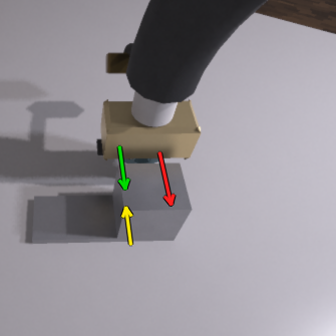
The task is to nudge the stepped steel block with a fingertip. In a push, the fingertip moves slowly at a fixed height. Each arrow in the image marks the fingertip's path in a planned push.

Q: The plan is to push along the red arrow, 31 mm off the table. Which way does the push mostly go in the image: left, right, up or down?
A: down

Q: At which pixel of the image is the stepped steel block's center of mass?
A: (134, 206)

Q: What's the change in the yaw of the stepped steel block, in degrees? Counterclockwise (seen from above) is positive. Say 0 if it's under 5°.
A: -21
